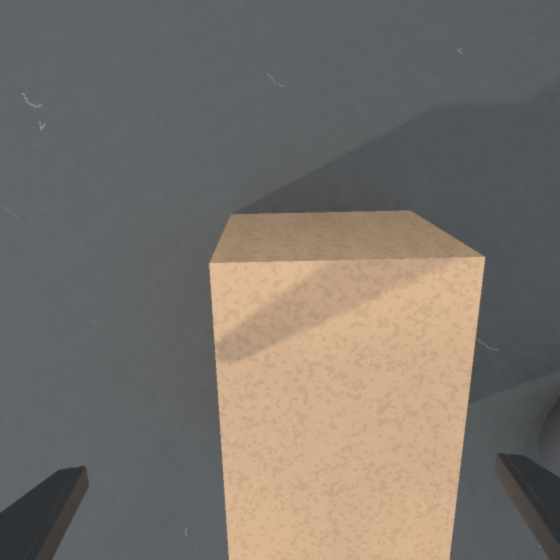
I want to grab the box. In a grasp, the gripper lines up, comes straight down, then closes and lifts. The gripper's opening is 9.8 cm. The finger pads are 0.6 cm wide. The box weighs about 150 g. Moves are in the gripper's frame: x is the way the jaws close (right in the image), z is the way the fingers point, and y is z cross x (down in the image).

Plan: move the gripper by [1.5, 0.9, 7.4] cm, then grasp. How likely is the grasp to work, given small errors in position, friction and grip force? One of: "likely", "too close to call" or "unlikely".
likely
